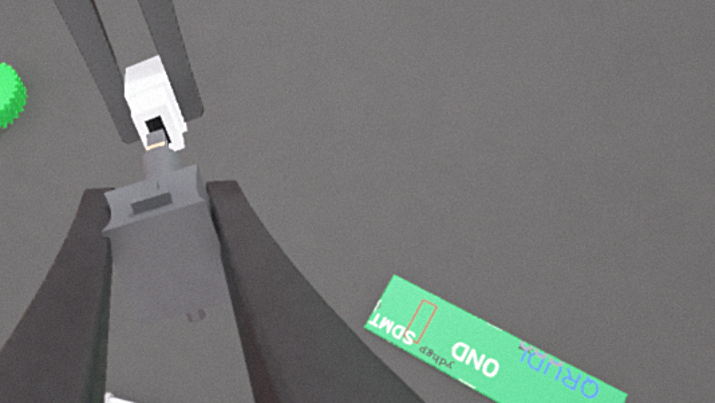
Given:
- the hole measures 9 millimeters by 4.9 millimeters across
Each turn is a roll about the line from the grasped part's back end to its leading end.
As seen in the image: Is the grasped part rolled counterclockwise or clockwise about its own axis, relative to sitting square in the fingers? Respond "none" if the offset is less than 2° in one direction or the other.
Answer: Counterclockwise
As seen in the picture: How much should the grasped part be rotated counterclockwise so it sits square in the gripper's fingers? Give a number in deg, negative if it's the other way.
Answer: -15
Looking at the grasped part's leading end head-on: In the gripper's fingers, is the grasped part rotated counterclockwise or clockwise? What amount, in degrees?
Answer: 15° clockwise
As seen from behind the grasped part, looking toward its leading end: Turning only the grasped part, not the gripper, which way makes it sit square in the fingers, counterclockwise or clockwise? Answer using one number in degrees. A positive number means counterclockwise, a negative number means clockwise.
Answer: -15
